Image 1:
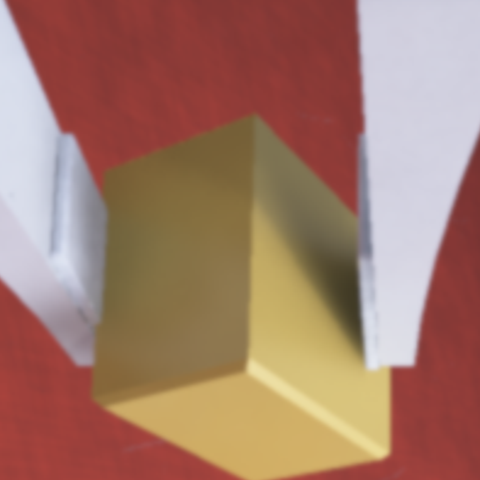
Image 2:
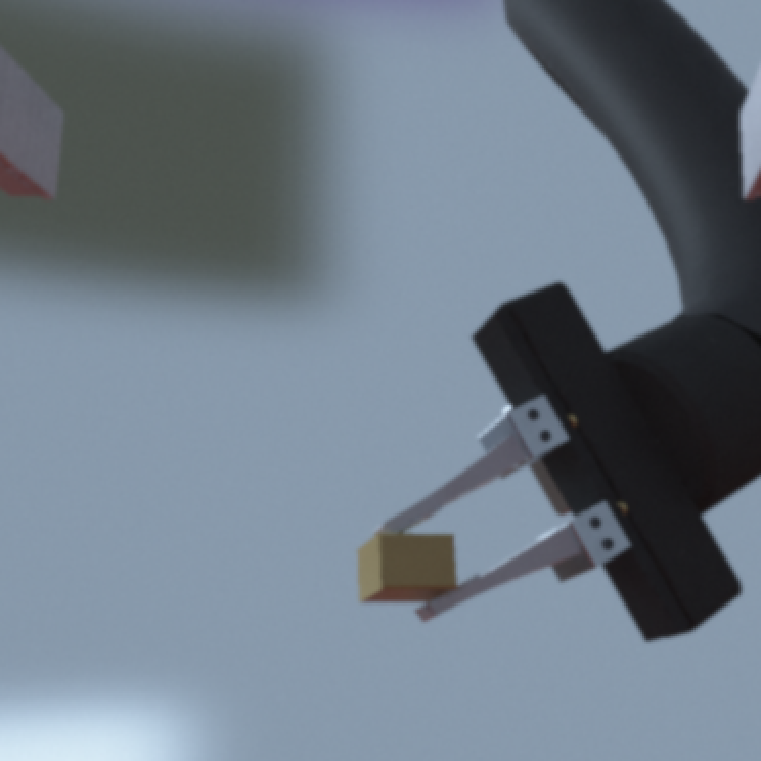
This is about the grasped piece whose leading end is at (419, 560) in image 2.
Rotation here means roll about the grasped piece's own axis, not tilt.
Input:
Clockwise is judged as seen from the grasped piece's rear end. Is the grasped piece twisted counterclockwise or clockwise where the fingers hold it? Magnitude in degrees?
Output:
Counterclockwise, 27.8 degrees
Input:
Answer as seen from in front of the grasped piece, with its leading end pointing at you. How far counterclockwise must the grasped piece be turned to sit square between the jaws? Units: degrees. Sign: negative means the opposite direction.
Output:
27.8
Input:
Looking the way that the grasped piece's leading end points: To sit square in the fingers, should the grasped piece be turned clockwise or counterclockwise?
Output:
Clockwise
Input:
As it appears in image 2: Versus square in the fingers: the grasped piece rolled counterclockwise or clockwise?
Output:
Clockwise
